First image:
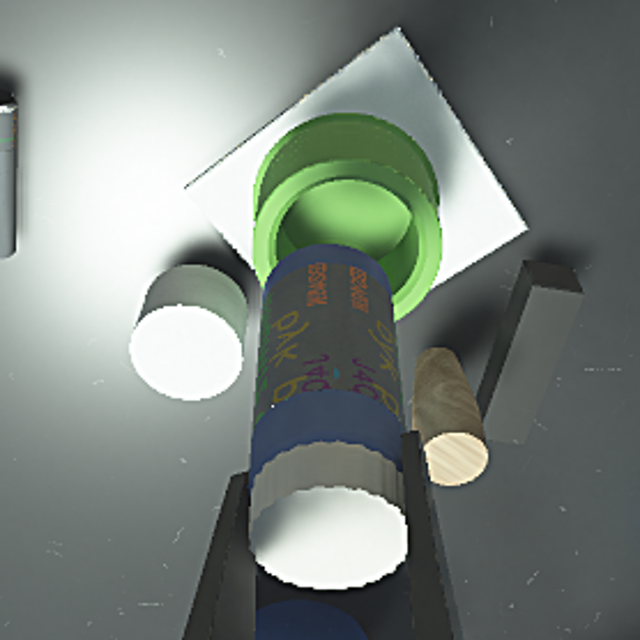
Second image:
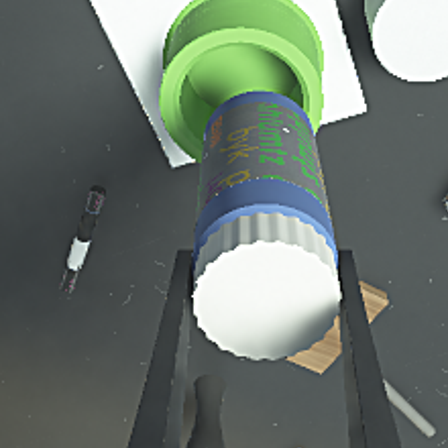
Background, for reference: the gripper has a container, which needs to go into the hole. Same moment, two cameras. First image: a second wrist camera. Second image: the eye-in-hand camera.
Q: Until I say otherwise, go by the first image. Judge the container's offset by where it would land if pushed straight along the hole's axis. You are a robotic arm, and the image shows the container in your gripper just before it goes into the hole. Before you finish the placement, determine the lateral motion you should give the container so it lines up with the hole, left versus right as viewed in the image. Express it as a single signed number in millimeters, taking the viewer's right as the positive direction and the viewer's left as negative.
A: +5.8 mm
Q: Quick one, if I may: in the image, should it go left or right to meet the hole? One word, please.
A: right
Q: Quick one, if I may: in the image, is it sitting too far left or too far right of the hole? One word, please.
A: left
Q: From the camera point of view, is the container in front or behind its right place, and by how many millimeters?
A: Behind, 1.6 mm
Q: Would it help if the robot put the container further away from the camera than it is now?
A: No
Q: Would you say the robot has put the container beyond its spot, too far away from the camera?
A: Yes
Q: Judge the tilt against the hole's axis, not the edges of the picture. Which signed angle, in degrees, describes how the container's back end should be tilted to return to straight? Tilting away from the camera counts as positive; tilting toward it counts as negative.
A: -6°
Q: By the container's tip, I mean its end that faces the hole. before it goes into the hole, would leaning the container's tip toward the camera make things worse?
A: yes
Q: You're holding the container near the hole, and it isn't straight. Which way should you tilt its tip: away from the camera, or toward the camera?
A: away
